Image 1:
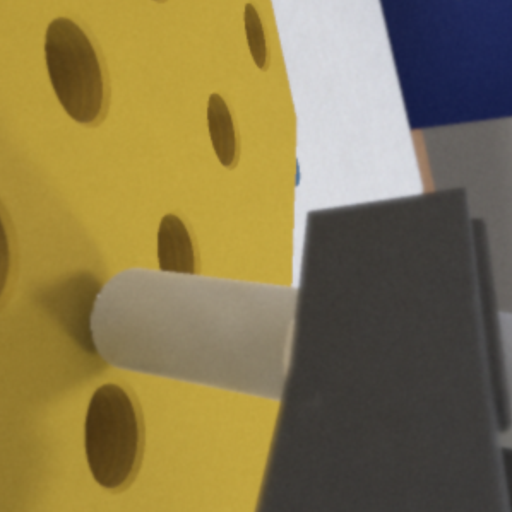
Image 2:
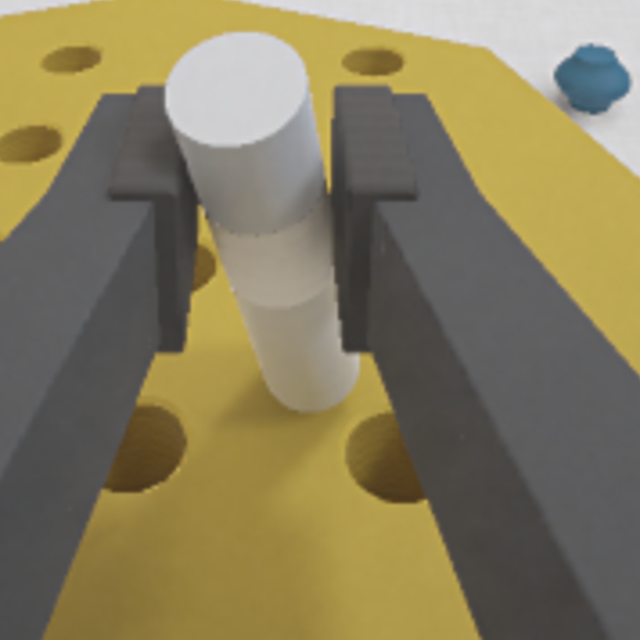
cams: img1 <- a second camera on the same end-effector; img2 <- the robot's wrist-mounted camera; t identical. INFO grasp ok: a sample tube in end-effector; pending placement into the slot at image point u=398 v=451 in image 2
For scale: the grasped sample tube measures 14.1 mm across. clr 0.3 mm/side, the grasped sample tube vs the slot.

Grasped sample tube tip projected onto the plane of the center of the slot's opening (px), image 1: (102, 320)
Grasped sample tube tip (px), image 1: (128, 317)
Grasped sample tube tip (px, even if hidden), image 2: (311, 365)
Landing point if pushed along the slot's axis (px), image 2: (312, 385)
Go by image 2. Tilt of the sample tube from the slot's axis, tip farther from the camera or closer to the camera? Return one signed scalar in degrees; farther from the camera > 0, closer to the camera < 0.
+21
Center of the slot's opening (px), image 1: (116, 434)
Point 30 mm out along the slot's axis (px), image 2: (405, 277)
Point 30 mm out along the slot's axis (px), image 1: (322, 419)
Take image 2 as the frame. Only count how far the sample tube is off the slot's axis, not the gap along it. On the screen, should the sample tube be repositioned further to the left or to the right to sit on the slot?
It should be repositioned further to the right.
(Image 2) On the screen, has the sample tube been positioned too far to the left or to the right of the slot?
It has been positioned too far to the left.
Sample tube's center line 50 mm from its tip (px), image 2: (258, 172)
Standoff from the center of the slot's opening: 3.9 mm
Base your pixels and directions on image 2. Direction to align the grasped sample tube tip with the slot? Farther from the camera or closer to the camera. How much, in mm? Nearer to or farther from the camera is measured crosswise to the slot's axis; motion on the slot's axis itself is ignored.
Closer, 10.6 mm
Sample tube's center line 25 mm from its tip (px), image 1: (270, 341)
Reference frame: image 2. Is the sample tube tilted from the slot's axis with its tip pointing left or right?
Right
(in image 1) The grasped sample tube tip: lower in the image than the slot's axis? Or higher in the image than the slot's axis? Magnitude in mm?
Higher, 16.1 mm
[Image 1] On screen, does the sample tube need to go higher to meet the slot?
No
